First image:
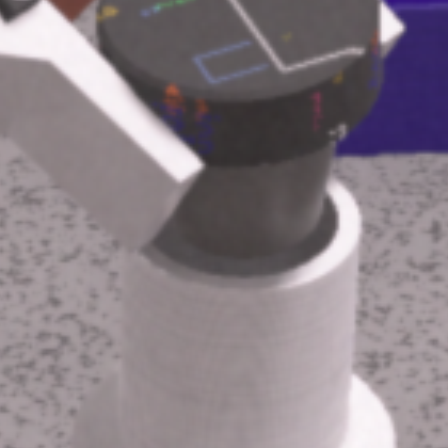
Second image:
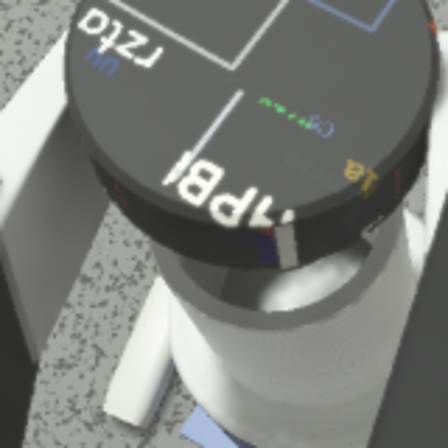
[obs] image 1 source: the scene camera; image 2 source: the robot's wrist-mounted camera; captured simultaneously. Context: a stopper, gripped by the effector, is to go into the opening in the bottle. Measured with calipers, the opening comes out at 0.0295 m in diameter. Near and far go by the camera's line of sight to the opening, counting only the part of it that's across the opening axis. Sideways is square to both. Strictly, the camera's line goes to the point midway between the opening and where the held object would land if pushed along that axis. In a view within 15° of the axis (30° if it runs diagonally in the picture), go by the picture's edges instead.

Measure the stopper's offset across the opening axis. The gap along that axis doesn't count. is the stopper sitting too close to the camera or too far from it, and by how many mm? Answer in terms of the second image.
too far from the camera, 0.9 mm
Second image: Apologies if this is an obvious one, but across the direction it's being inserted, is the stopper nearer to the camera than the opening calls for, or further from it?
further
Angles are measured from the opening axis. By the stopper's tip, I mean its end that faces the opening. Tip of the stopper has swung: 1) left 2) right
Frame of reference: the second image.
1
